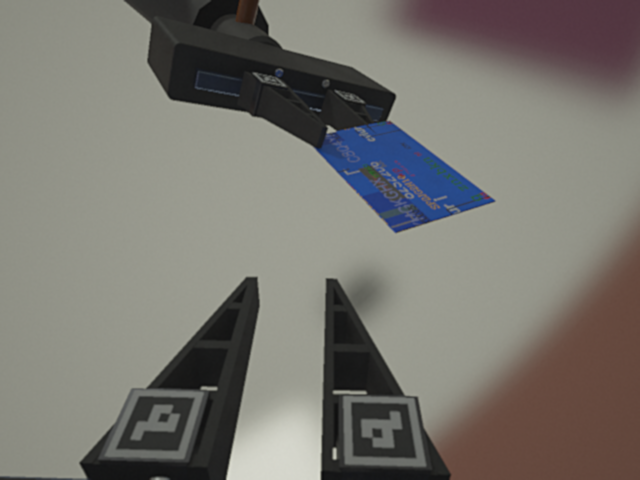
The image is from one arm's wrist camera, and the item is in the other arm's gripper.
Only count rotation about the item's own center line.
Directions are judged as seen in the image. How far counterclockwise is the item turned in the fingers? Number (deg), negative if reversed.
19
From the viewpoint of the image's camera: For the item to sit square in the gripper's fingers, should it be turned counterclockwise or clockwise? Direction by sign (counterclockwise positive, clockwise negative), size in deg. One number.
-19
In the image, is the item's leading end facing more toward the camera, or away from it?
Toward
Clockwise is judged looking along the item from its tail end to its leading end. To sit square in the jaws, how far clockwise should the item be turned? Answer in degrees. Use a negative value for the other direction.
-19
